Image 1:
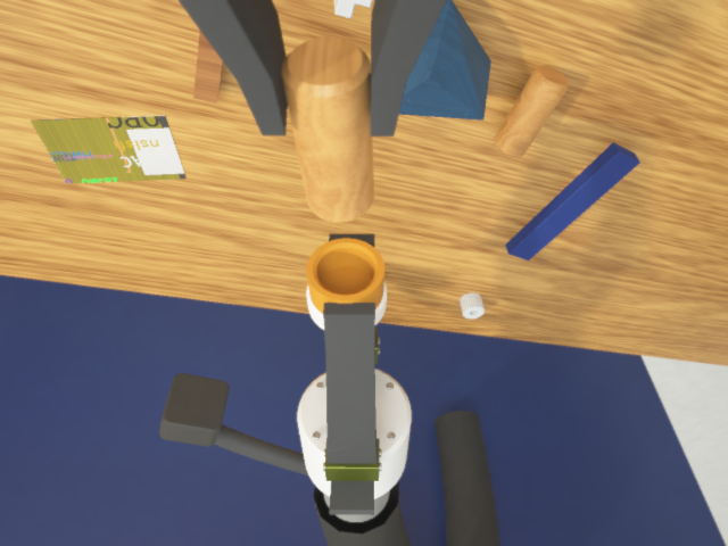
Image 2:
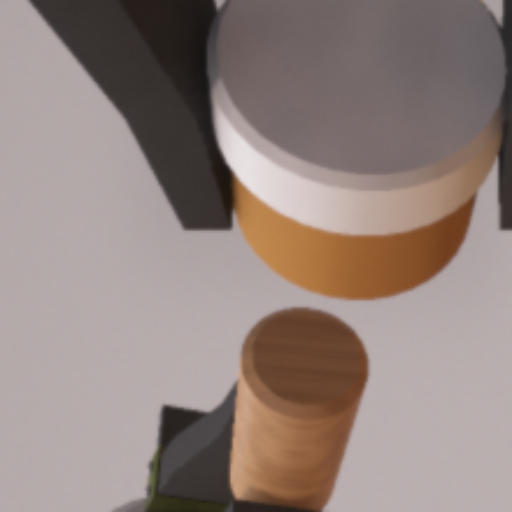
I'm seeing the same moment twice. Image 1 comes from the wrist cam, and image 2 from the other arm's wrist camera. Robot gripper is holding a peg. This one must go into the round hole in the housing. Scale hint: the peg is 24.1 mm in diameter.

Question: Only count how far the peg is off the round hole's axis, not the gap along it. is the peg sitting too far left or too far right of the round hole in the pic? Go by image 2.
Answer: too far left

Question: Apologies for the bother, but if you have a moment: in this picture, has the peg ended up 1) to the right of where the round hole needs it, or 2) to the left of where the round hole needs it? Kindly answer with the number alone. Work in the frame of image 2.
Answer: 2

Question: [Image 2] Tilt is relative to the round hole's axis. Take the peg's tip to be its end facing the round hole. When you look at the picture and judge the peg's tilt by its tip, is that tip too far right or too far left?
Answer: The tip is too far right.

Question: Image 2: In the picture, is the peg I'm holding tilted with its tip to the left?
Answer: No

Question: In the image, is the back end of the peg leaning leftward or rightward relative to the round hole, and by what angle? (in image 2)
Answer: Leftward, 5°

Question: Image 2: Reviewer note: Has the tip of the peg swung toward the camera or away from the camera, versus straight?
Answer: The tip has swung 2° away from the camera.
